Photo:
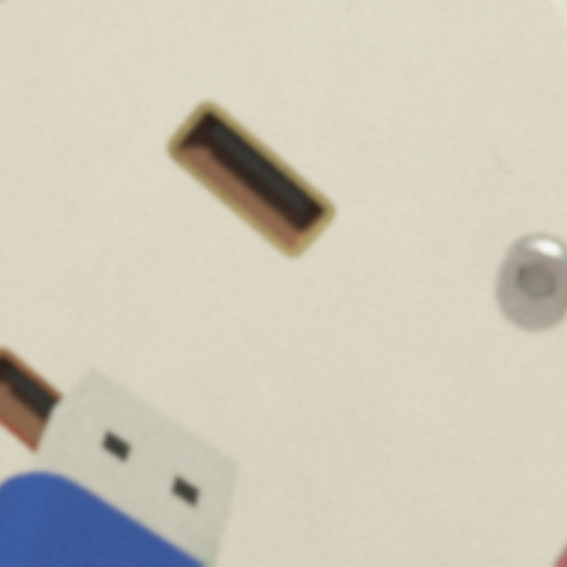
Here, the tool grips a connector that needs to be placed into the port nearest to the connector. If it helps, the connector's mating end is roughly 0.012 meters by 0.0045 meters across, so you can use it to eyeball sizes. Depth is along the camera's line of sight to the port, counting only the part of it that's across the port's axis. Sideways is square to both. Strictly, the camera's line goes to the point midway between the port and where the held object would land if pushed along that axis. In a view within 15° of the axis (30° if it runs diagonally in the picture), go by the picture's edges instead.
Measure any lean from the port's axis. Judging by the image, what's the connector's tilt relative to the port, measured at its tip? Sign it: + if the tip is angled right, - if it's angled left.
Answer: -11°
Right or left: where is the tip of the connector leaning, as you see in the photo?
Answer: left
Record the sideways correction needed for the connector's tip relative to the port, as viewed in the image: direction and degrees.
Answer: Right, 11°
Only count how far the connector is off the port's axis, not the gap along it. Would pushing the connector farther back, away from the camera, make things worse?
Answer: Yes
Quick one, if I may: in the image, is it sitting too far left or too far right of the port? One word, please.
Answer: right
